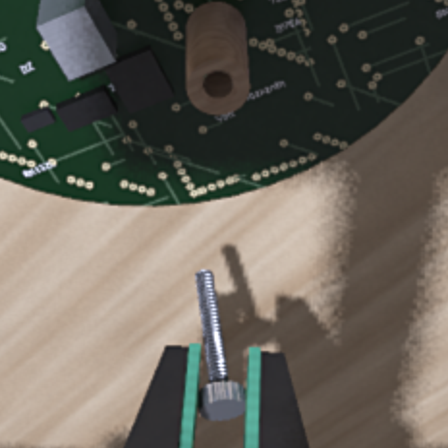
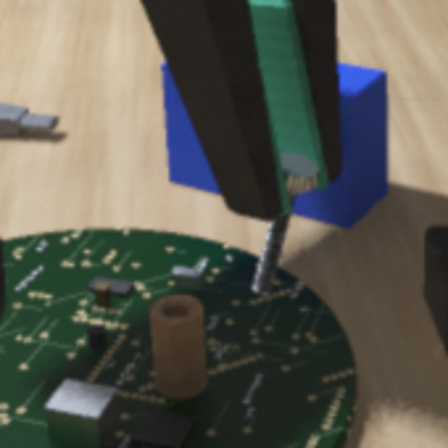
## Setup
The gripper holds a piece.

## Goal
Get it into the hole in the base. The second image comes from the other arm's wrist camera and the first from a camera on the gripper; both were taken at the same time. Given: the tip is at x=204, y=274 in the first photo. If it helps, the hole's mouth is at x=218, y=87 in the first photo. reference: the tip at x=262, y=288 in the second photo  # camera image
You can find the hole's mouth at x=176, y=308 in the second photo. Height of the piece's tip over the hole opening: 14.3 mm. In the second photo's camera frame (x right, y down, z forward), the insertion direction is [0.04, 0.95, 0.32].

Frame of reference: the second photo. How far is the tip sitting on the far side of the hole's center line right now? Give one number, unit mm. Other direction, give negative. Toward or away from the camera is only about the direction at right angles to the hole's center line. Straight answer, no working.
-18.2
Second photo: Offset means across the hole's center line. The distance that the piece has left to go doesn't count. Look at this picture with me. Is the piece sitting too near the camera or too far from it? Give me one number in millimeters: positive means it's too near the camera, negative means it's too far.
+18.2 mm
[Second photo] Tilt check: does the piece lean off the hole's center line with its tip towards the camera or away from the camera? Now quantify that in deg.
6.1° away
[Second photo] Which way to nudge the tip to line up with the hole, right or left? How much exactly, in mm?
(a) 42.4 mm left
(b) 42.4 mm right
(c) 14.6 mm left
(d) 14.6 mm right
c
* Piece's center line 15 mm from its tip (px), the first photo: x=215, y=359
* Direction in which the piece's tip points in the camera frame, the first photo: [-0.13, -0.91, 0.40]
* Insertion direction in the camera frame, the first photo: [-0.03, -0.78, 0.62]
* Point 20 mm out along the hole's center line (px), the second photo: x=169, y=207
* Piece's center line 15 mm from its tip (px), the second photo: x=283, y=210
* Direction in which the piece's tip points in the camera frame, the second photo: [-0.21, 0.89, 0.40]
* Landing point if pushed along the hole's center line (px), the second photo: x=265, y=365
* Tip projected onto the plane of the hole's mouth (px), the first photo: x=202, y=213
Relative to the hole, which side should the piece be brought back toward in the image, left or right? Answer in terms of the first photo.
Right
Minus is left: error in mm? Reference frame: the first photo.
-2.9 mm
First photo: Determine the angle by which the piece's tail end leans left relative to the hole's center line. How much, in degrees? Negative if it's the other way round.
-5.6
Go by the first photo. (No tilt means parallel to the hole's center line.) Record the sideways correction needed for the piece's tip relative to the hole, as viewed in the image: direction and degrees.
Right, 5.6°
